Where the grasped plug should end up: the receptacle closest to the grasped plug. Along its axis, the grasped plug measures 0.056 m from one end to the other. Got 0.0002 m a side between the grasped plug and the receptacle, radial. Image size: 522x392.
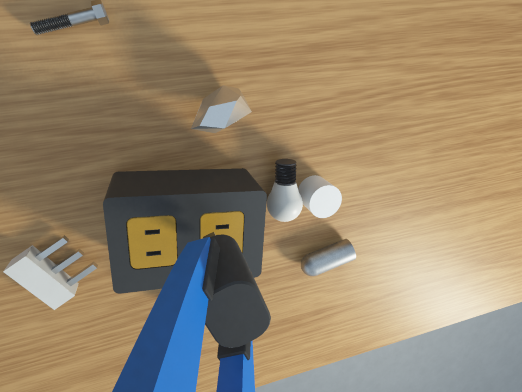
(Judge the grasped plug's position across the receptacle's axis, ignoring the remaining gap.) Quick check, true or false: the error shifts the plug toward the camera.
True
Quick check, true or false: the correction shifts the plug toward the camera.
False
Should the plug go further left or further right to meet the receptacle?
right
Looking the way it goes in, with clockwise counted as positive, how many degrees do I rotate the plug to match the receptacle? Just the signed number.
+25
